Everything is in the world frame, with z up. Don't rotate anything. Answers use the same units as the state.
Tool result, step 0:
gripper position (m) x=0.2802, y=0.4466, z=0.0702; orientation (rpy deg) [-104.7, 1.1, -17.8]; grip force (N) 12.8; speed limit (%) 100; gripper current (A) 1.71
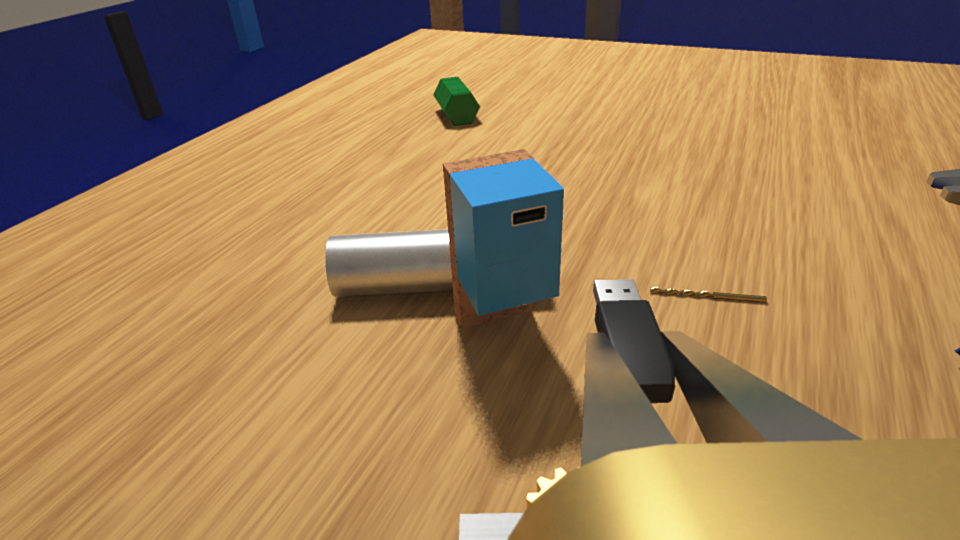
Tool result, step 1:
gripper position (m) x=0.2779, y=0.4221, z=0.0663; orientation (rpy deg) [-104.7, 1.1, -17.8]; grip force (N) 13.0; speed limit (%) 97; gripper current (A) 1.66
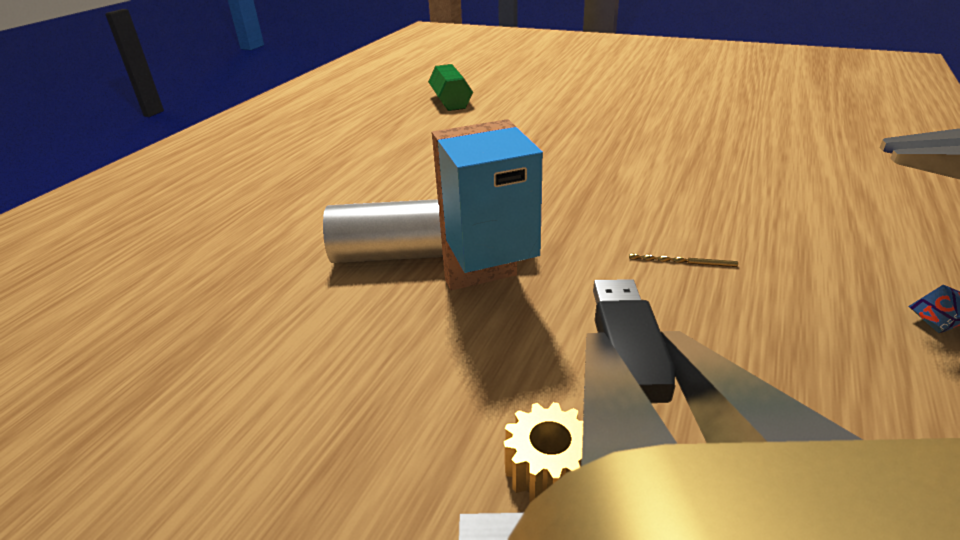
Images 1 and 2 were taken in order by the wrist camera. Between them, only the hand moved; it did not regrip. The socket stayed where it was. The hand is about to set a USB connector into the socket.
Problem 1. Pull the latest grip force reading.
13.0 N
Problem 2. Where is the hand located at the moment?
x=0.2779, y=0.4221, z=0.0663
